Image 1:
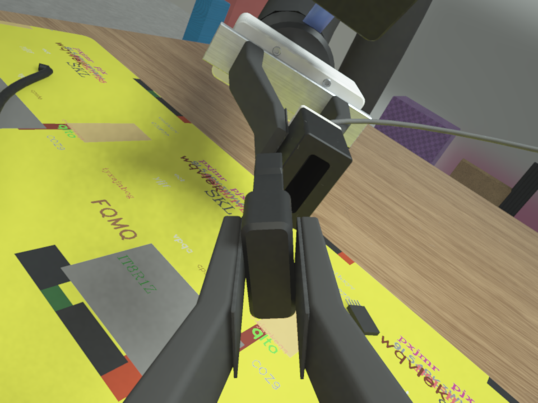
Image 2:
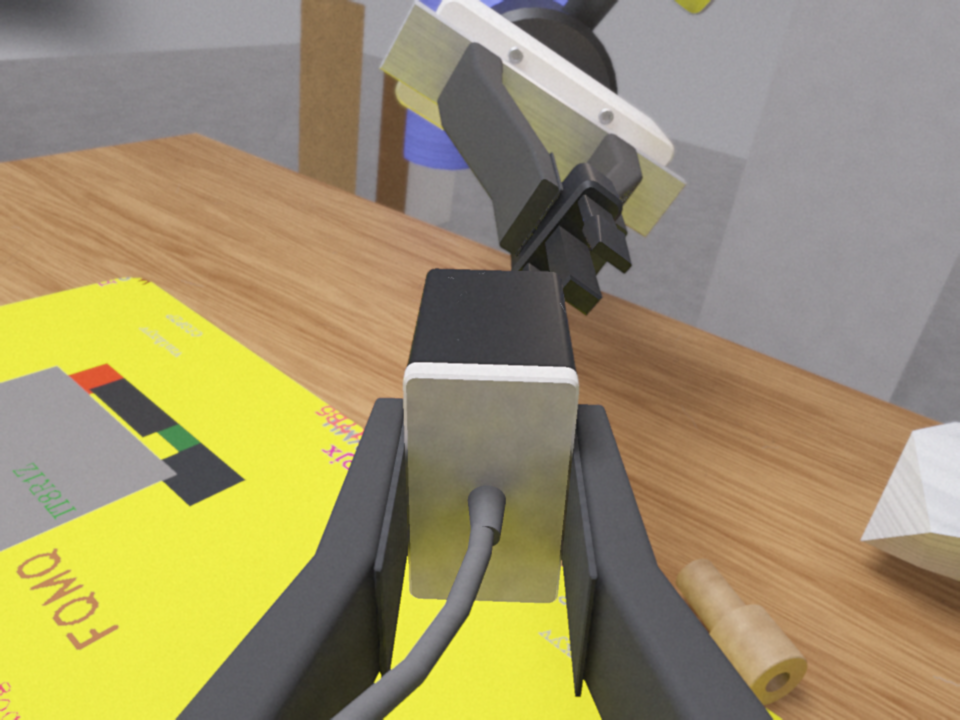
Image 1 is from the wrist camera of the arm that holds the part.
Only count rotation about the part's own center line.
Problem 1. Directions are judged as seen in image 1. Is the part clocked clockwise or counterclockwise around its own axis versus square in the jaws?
Counterclockwise
